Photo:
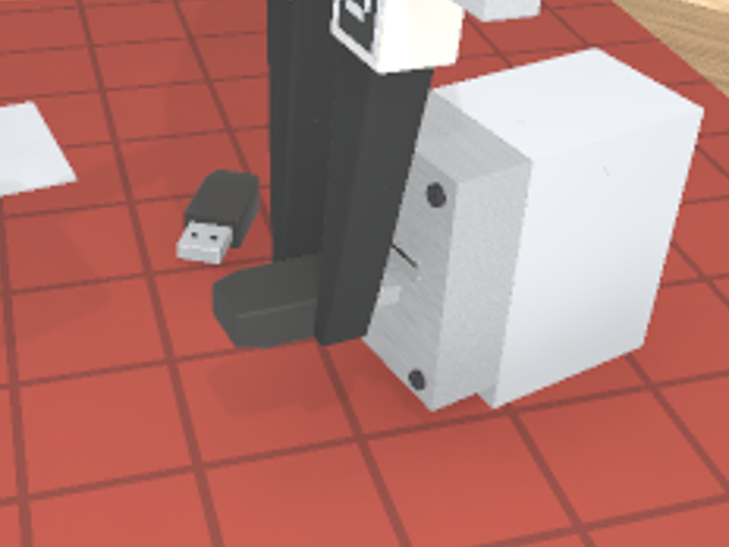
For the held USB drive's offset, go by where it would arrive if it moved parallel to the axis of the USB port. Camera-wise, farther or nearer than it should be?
Farther

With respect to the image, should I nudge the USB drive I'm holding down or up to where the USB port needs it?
up

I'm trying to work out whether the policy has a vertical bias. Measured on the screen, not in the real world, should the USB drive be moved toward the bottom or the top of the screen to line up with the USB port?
Top

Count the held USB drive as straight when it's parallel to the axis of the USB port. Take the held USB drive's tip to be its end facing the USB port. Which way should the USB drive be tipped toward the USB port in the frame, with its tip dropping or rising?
rising
